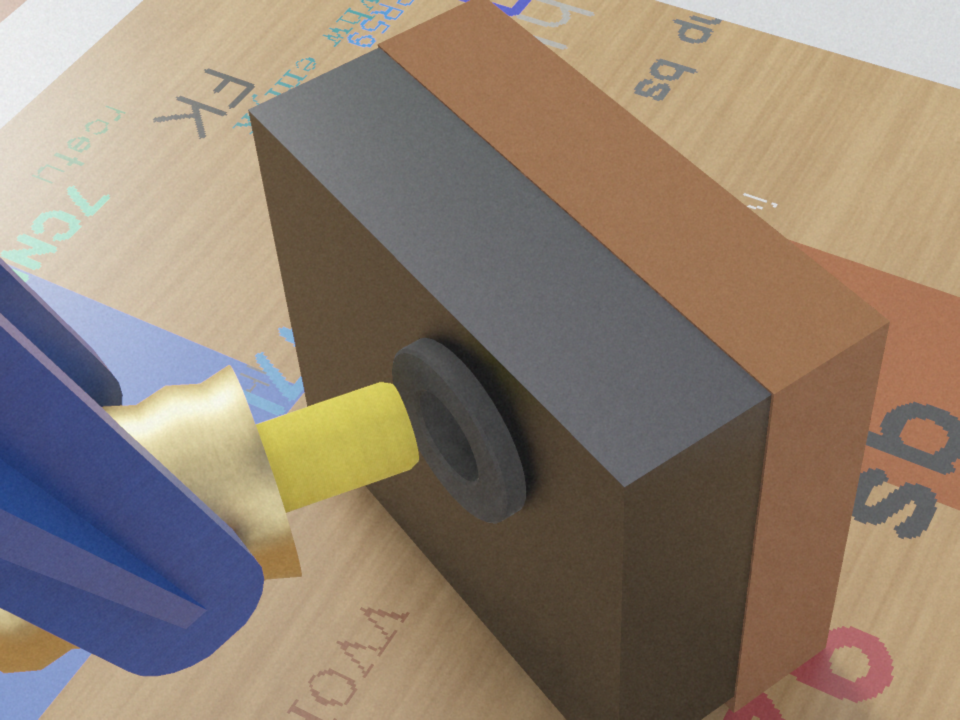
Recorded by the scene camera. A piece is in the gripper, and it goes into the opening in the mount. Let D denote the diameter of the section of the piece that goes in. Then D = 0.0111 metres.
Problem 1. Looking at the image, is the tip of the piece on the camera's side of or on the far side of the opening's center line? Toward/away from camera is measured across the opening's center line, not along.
Camera's side

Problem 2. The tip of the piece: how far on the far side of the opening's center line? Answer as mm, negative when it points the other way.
-1.5

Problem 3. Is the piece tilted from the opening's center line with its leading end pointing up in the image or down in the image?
Down

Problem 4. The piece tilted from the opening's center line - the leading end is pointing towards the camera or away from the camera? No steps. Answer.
Towards

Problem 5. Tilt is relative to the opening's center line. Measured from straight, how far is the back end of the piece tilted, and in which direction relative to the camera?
9°, away from the camera
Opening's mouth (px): (445, 438)
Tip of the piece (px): (404, 422)
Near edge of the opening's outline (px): (460, 430)
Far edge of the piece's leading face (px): (399, 427)
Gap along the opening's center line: 4.1 mm
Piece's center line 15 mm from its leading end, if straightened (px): (298, 483)
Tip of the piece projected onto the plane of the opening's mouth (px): (432, 406)
